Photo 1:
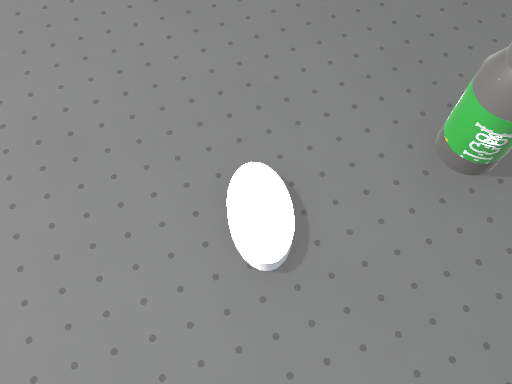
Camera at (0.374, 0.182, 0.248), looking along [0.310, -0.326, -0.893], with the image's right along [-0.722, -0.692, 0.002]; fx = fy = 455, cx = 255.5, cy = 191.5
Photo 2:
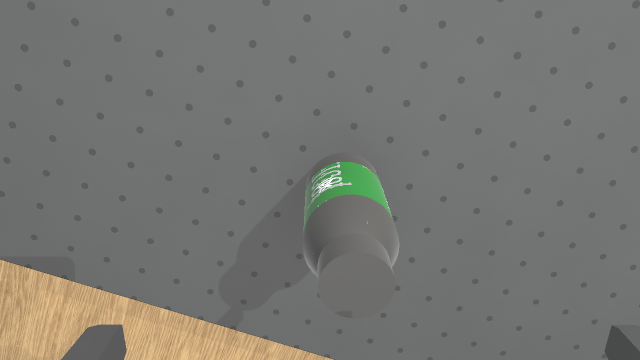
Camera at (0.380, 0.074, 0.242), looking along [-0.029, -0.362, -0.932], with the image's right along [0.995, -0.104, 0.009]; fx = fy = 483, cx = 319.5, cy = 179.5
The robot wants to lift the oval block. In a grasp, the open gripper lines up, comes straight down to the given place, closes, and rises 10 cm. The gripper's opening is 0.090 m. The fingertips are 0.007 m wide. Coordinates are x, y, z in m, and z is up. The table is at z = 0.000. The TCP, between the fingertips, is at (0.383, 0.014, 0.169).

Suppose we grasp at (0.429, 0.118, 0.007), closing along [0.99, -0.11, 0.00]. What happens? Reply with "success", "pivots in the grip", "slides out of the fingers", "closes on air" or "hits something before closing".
slides out of the fingers
